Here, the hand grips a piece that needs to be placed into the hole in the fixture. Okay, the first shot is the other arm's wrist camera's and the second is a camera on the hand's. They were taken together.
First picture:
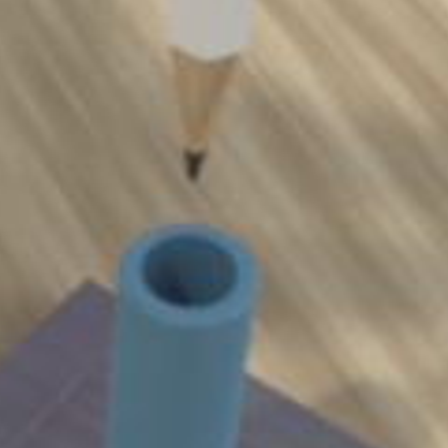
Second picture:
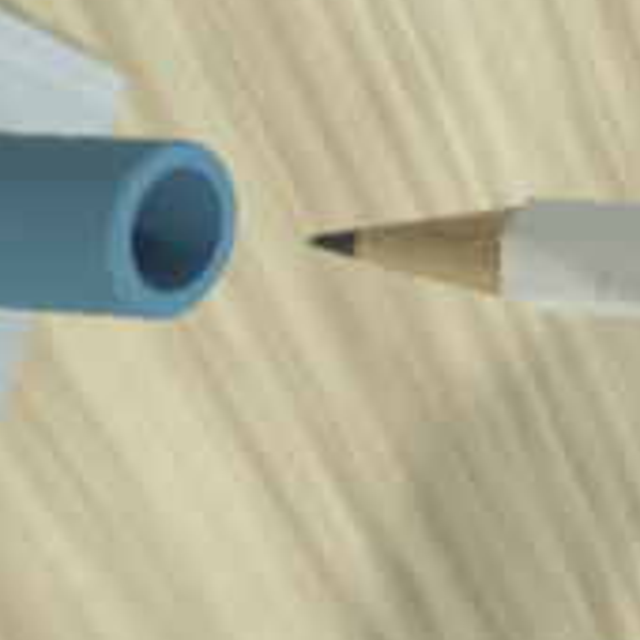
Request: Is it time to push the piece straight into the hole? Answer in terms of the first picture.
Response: No. Shift the piece 0.8 mm right. Then push it straight in.
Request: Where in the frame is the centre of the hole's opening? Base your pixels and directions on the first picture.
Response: (189, 271)
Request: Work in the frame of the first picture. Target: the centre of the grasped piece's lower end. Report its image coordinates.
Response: (192, 178)
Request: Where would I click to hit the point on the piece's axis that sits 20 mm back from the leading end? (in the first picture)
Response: (207, 34)
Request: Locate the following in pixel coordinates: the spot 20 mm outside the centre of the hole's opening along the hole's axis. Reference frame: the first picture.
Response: (204, 139)
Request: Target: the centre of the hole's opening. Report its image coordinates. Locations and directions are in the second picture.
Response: (177, 229)
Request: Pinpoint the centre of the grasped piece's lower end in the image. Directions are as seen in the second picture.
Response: (312, 240)
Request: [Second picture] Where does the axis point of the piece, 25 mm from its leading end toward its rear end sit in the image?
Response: (577, 256)
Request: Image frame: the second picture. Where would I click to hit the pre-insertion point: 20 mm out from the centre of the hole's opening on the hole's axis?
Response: (377, 240)
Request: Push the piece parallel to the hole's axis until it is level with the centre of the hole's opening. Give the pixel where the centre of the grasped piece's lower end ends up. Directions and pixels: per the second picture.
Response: (171, 232)
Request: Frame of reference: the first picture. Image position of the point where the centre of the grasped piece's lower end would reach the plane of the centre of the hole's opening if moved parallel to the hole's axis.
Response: (182, 271)
